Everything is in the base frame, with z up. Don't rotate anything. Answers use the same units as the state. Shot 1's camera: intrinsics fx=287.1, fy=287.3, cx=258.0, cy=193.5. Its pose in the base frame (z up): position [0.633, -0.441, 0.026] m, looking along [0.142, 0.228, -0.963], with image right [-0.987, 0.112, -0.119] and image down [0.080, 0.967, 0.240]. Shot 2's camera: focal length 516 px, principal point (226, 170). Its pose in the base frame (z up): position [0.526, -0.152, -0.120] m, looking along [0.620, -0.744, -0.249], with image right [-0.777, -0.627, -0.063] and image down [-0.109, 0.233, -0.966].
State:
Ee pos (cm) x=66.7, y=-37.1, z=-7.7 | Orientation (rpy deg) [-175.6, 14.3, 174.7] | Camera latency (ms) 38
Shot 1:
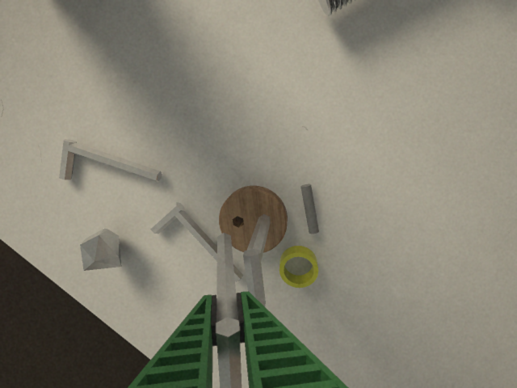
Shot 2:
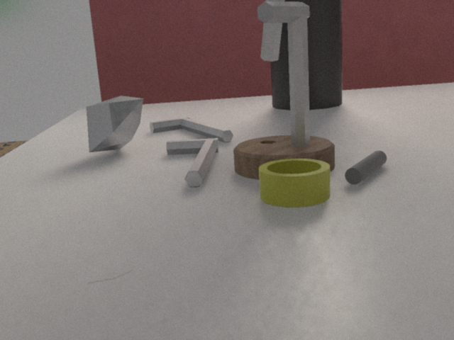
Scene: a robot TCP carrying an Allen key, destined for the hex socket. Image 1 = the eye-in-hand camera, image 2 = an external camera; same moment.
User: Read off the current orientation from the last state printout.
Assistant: [-175.6, 14.3, 174.7]
